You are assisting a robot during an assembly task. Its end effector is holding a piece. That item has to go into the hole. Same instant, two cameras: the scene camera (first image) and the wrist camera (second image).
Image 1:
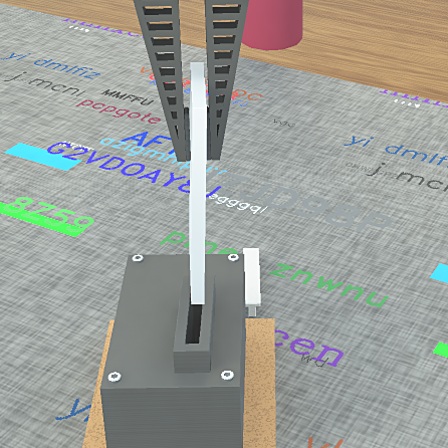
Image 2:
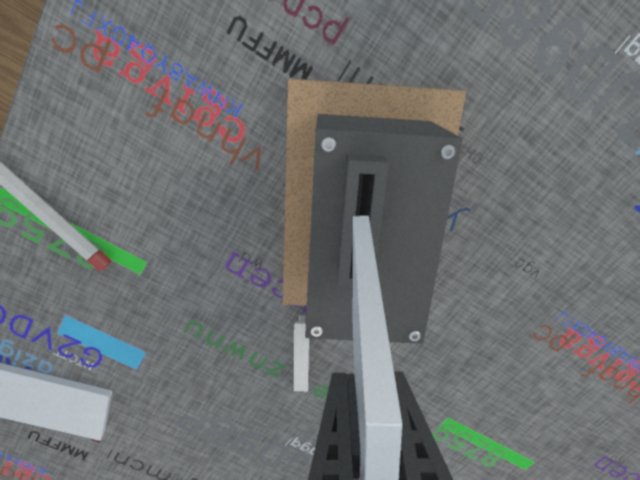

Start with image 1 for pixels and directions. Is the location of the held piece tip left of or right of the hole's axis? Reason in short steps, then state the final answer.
Leading end at [196, 274], hole at [195, 310]
Gap along the axis ≈ 10.8 mm
Pushed straight in, it lands at [197, 293]
Its miss has a component of 2.9 px right
Scale that way ≈ 2.21 px/mm
Offset = 2.9 / 2.21 = 1.3 mm
Final answer: Right
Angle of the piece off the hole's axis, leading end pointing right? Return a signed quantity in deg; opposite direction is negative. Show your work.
Leading end at [196, 274]
50 mm back along its center line: [197, 179]
If it were straight, that would be at [192, 179]
The difference has a component of 5.3 px right
At about 2.33 px/mm, that's 5.3 / 2.33 = 2.3 mm
Its rear end leans asin(2.3 / 50) = 3° that way, so its leading end points left
Final answer: -3
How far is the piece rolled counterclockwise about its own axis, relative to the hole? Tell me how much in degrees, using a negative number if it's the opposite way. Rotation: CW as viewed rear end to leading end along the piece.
5
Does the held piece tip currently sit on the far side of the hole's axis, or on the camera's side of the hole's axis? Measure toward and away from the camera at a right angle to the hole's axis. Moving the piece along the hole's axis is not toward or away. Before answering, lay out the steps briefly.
Image 1: leading end at [196, 274], hole at [195, 310]
Image 2: leading end at [360, 270], hole at [361, 229]
Let g be the gap along the axis, d the offset away from image 1's camera, and s the offset to the right in image 1
s ≈ 1.3 mm
In image 1 it looks 16.4 mm out along the axis: 0.8 g + 0.6 d = 16.4
In image 2 it looks 15.6 mm out along the axis: 0.39 g + 0.9 d - 0.2 s = 15.6
Solving: g = 10.8 mm, d = 12.9 mm
Final answer: Far side
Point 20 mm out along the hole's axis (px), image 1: [193, 274]
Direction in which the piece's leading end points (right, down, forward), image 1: [-0.07, 0.87, 0.49]
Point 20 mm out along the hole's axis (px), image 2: [366, 250]
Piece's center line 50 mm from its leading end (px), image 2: [366, 353]
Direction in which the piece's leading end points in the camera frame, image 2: [0.04, -0.39, 0.92]
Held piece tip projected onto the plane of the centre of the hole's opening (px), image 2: [357, 258]
